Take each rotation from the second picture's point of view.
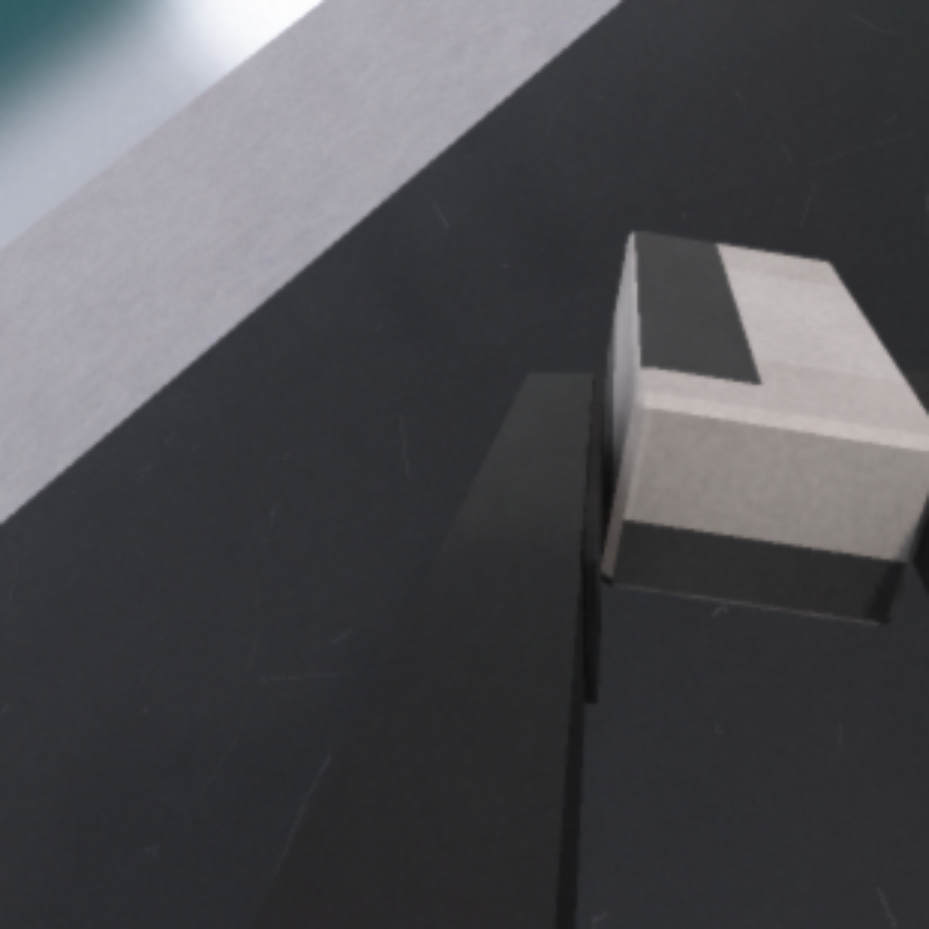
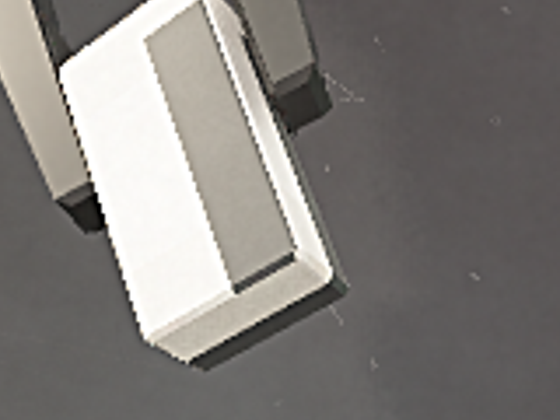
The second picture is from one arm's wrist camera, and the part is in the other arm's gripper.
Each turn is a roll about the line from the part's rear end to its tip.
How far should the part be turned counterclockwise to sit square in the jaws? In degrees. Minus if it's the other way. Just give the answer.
-10
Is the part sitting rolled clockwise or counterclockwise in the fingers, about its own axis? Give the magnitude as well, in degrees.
10° counterclockwise
